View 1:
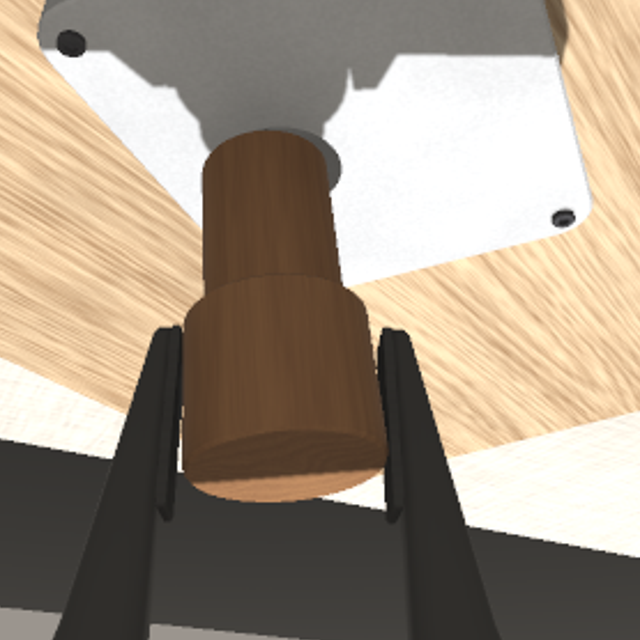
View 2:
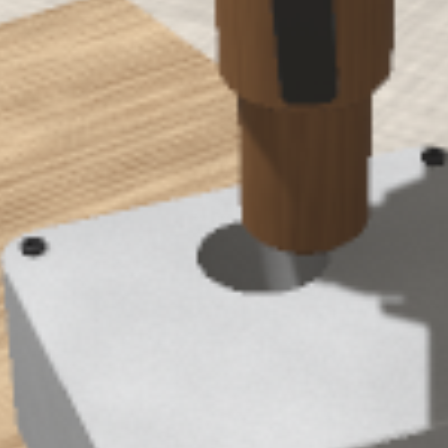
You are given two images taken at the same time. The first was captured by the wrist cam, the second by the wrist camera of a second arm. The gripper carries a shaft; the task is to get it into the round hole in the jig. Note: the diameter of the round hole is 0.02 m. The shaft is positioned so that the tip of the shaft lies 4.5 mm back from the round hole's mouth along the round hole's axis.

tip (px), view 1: (264, 165)
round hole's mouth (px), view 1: (280, 170)
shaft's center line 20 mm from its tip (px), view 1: (272, 273)
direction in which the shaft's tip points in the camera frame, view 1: [-0.07, -0.81, 0.58]
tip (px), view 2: (305, 222)
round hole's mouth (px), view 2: (262, 255)
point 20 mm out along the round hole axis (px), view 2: (262, 141)
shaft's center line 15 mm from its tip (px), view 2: (304, 140)
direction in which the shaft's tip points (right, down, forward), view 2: [0.05, 0.79, 0.61]
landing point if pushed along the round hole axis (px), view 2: (304, 247)
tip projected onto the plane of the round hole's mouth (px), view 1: (264, 144)
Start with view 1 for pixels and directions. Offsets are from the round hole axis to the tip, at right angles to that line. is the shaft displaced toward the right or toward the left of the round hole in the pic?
toward the left
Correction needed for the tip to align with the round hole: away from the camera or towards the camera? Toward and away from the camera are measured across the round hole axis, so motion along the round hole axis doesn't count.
away
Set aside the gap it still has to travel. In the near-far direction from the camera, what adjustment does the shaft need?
Move it farther from the camera.
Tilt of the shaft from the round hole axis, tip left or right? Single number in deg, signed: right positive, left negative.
-4.5
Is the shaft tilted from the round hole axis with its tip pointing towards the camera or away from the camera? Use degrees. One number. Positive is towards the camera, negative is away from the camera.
0.5
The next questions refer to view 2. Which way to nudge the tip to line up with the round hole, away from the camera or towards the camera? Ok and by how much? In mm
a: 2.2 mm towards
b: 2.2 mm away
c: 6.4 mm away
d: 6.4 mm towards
a
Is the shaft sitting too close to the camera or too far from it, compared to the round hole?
Too far
